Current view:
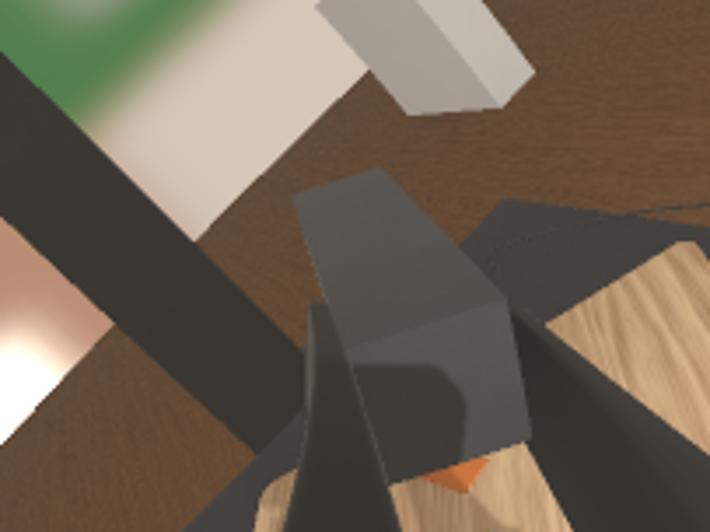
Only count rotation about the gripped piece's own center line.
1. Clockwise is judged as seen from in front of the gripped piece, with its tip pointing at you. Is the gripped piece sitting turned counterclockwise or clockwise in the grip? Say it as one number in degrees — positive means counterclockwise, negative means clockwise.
-19.1
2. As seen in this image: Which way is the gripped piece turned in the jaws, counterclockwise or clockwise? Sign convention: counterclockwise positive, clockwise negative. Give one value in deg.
19.1
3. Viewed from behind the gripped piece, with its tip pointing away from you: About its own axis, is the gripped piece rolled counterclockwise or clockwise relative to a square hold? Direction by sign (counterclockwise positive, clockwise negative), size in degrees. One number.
19.1
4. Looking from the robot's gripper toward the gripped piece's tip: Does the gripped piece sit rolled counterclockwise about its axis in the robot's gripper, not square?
Yes
